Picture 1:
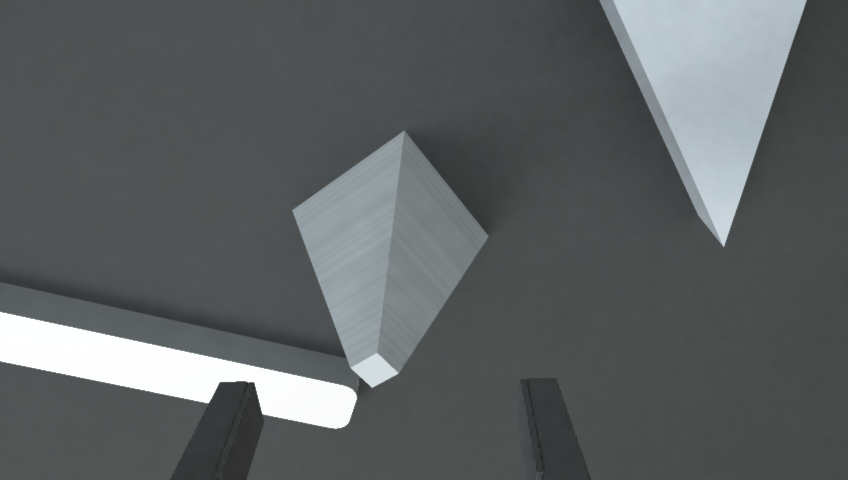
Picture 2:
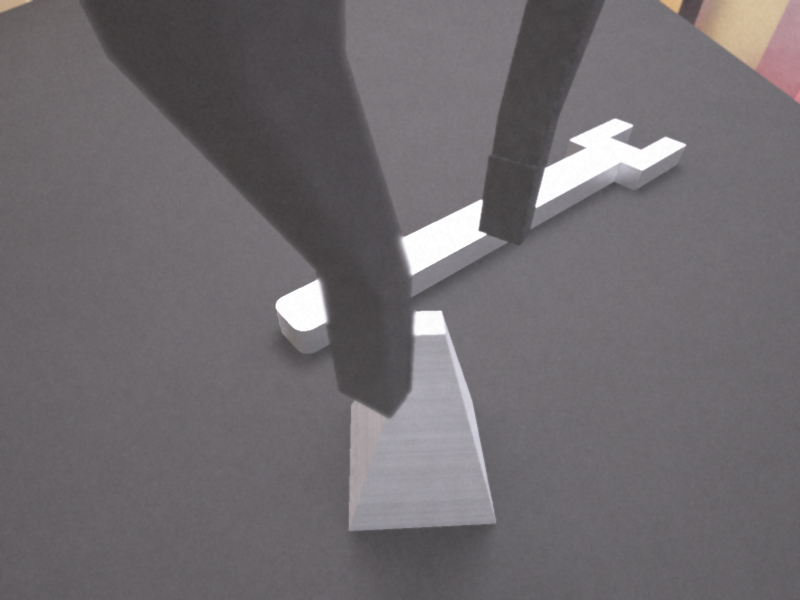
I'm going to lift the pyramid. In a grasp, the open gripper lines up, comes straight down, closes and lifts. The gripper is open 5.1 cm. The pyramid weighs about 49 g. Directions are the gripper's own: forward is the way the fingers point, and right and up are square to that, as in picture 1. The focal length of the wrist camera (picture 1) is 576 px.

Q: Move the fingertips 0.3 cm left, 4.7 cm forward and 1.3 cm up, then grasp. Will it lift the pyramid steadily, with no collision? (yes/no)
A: no
